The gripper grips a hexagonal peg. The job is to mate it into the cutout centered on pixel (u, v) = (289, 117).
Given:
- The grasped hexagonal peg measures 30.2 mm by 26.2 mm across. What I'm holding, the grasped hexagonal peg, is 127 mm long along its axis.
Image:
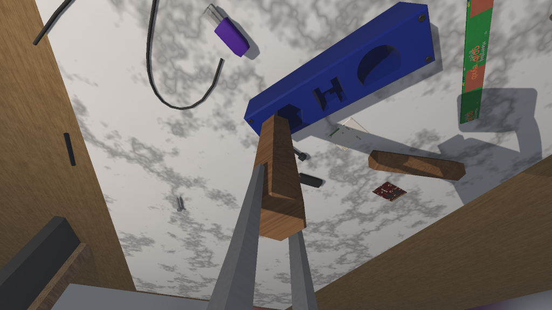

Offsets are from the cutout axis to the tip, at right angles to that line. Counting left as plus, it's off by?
13.4 mm
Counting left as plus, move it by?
-13.4 mm
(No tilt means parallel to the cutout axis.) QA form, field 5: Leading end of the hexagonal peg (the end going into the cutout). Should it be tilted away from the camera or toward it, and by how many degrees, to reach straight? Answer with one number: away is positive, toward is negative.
-14°
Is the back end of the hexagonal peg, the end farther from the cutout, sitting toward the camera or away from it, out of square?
Toward the camera
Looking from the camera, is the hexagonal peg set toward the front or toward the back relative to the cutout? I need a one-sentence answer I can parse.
It is set toward the back.
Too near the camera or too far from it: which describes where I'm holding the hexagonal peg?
Too far from it.
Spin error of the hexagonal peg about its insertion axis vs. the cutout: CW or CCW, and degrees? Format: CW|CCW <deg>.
CCW 5
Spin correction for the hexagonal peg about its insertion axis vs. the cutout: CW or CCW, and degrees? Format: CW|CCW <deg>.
CW 5
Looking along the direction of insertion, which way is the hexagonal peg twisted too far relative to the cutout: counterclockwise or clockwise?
counterclockwise
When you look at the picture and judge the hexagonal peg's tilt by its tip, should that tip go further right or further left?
The tip should go further right.
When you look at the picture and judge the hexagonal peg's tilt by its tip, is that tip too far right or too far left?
The tip is too far left.
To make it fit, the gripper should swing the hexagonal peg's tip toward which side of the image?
Right
